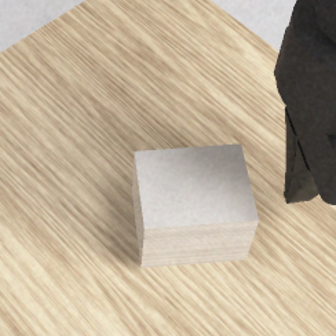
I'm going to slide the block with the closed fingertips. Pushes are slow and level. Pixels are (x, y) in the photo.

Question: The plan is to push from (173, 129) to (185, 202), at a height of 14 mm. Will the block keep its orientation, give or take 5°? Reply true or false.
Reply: true
